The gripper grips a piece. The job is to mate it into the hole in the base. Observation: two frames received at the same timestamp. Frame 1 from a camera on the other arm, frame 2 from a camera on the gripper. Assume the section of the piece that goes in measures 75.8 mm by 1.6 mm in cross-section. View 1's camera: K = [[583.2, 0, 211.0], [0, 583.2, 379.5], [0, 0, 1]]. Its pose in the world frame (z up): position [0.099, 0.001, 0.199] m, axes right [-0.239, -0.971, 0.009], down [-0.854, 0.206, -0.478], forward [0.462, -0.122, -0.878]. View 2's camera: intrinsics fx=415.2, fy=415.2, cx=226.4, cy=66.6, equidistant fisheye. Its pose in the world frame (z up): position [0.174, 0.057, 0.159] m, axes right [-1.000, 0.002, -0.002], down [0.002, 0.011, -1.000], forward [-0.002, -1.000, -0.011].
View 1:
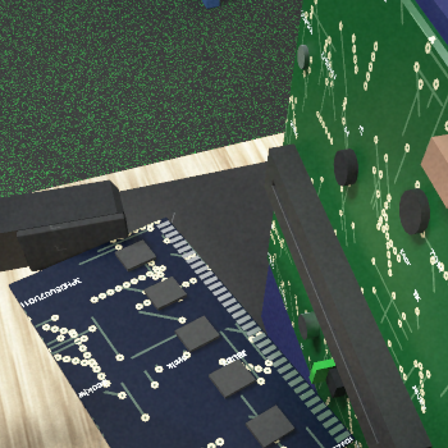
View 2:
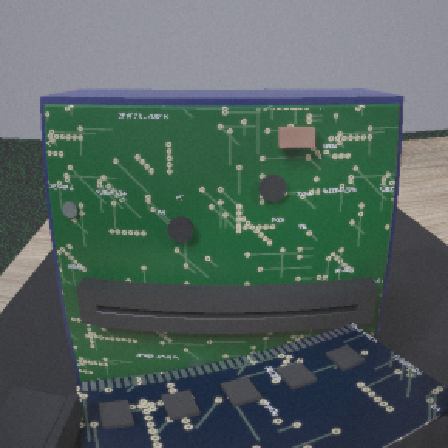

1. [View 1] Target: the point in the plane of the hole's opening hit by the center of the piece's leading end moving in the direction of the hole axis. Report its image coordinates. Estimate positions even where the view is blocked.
(315, 304)

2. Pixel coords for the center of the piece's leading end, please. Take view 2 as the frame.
(227, 361)

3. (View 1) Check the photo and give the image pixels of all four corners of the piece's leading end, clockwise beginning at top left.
(170, 220), (350, 432), (348, 435), (170, 225)

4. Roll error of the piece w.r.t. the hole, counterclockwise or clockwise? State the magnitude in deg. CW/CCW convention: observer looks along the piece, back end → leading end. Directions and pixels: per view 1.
counterclockwise, 1°

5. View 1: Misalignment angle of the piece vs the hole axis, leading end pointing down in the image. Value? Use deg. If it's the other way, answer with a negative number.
-15

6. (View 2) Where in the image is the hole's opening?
(227, 315)

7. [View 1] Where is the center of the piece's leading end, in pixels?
(250, 317)

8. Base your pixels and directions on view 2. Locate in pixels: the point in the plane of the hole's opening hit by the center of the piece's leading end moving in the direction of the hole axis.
(227, 326)

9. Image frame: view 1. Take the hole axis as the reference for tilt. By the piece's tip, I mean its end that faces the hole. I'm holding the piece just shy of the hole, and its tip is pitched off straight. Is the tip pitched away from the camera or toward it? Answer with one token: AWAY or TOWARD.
AWAY

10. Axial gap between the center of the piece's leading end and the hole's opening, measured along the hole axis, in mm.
16 mm

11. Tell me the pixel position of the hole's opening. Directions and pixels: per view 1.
(318, 295)

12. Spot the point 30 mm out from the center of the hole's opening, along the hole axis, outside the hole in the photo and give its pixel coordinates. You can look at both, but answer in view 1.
(194, 319)

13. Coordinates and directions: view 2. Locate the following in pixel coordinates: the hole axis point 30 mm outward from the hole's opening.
(227, 386)

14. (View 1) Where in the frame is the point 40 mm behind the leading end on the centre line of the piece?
(101, 395)

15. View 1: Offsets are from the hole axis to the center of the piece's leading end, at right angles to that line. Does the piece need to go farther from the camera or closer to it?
Closer to the camera, by 3 mm.

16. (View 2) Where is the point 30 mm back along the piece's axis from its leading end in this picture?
(279, 436)

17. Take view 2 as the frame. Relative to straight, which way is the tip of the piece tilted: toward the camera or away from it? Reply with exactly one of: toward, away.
away

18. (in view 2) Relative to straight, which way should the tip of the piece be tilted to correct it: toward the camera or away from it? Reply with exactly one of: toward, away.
toward
